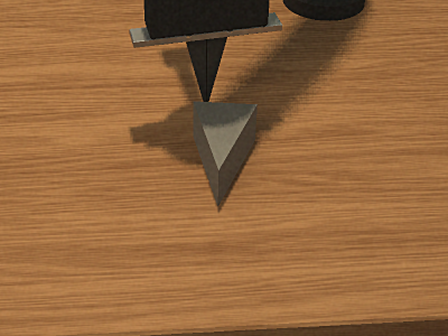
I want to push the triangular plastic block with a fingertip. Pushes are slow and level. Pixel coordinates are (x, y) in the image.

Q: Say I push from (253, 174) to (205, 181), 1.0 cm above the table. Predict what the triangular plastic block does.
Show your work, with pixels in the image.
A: In the image, it goes mostly left.
The center of mass is at (222, 142). Projected to the push's height, it's at (222, 150).
The push's line passes below the center of mass.
Pushing left, below the center of mass, turns it clockwise.
Answer: It slides, and turns clockwise by about 25° (seen from above).
